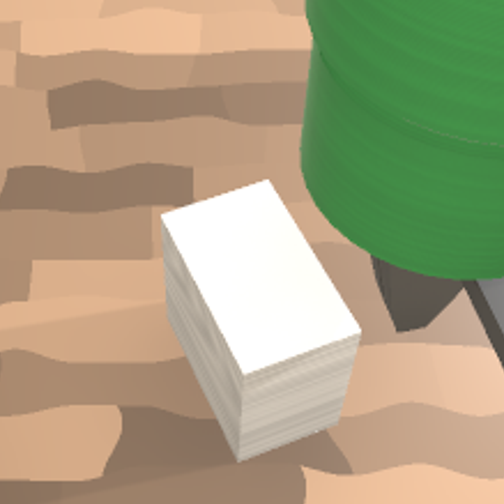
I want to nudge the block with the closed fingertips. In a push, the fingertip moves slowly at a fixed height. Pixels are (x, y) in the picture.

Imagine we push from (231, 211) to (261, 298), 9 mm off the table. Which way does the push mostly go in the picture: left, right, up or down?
down

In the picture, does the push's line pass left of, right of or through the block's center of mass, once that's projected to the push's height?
Right of it

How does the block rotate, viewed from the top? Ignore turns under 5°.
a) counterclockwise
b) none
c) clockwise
c
